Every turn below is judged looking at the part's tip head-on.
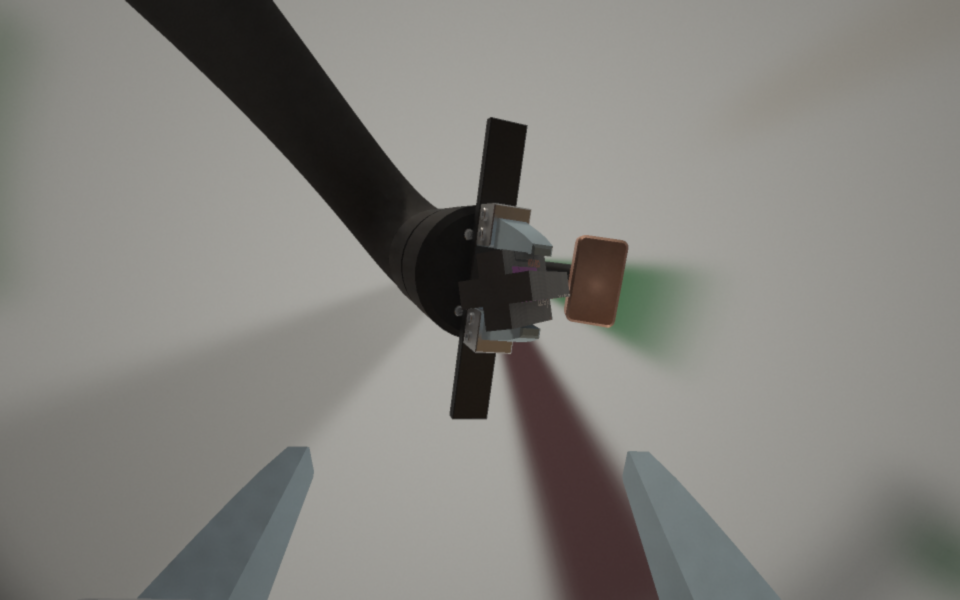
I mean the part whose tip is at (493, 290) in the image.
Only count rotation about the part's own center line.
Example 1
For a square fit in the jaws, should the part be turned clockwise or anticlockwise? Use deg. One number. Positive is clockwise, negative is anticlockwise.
16.9

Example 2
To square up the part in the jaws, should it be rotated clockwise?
Yes

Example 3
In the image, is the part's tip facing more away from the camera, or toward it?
Toward
